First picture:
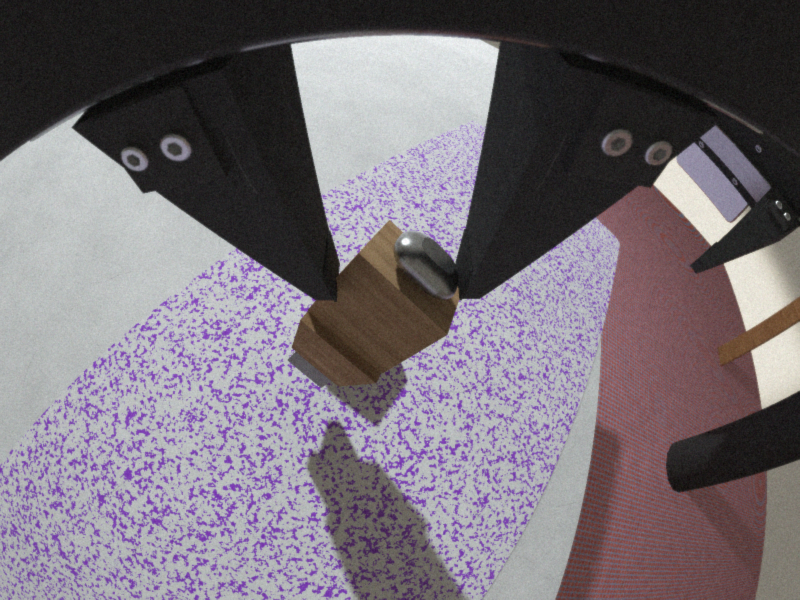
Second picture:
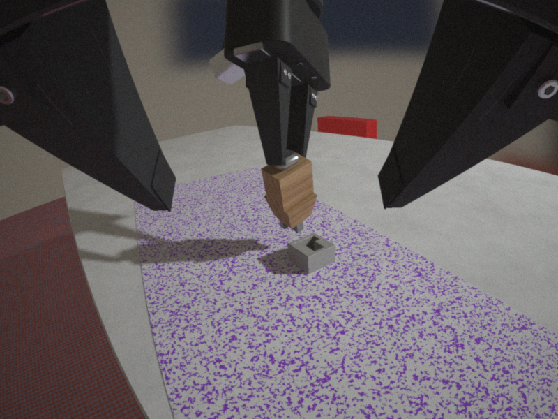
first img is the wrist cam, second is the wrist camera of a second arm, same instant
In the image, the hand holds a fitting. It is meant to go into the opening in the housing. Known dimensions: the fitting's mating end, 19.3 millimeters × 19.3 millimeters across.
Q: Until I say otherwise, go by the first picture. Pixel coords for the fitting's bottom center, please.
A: [313, 359]
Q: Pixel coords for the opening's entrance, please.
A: [361, 320]
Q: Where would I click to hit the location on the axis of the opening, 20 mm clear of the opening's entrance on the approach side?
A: [370, 301]
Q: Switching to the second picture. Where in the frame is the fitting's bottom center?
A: [294, 226]
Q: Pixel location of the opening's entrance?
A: [311, 243]
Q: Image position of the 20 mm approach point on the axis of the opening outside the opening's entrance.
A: [310, 223]
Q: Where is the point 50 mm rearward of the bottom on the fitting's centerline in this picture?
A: [289, 186]
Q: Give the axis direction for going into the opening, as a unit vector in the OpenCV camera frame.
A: [0.07, 0.92, 0.39]
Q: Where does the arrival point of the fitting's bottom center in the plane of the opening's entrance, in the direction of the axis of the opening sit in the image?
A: [294, 229]
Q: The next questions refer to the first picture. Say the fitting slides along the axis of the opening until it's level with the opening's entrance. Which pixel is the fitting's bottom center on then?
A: [313, 362]
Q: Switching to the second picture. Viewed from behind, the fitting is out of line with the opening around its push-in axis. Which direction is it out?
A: Counterclockwise
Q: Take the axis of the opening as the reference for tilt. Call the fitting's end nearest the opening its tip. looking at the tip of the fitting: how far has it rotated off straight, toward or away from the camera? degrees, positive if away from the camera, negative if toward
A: +20°
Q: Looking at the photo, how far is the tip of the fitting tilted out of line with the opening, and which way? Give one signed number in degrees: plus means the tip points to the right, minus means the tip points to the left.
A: 2°
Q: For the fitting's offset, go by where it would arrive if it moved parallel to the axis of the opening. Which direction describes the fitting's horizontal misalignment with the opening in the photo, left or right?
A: Left
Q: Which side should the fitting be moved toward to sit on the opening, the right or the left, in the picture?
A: right
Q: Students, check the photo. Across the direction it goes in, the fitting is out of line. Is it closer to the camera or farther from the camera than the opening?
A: Farther
